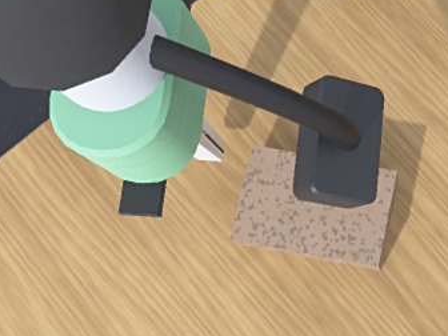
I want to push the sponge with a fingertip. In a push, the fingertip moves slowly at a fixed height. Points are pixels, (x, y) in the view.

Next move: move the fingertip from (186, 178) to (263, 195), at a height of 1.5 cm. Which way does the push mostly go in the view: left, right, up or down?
right

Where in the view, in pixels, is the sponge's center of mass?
(316, 208)

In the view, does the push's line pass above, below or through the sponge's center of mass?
Through it

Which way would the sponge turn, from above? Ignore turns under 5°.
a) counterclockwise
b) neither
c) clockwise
b
